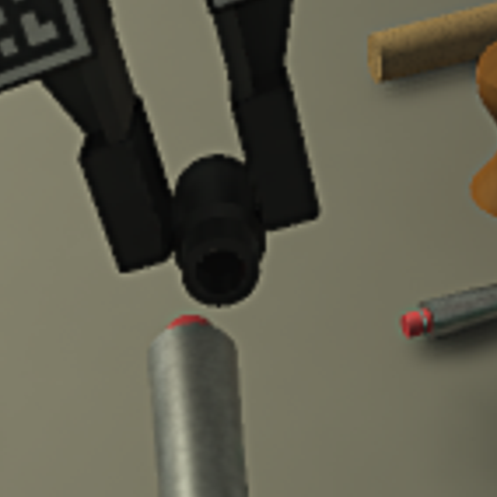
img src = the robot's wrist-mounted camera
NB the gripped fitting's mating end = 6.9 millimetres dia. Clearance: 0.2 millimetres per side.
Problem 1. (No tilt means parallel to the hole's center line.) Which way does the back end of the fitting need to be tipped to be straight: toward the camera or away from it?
The back end needs to be tipped toward the camera.

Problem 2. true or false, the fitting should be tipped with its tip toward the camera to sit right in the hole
false

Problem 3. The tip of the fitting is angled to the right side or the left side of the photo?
It is angled to the left side.

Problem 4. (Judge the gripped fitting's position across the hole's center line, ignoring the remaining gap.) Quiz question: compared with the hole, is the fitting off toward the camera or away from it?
Away from it

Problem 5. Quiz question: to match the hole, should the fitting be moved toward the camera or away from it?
Toward it

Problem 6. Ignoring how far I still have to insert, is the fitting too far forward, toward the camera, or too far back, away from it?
It's too far back.

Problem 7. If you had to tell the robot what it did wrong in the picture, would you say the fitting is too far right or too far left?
I'd say it's too far left.

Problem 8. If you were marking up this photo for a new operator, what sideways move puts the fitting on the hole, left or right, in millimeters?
Right, 4.6 mm

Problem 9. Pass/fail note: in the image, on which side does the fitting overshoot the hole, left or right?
Left
